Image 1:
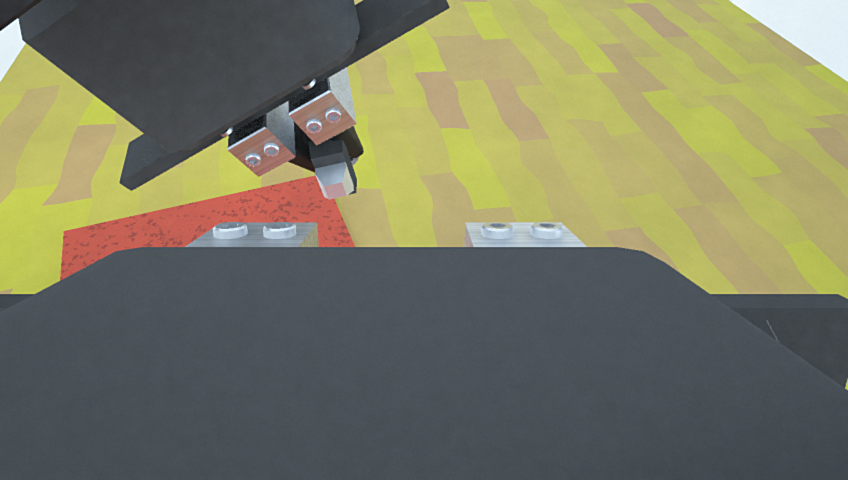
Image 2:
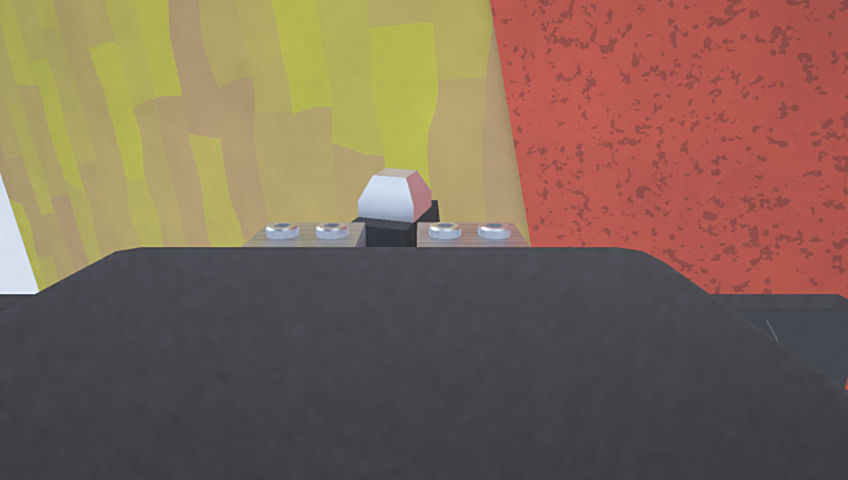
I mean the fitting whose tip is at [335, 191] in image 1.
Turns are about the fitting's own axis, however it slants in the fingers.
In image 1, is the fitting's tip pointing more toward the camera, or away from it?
Toward
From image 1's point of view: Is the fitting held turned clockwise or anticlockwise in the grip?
Clockwise
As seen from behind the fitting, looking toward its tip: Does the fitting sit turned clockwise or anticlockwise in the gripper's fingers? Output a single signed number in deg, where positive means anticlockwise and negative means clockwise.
18
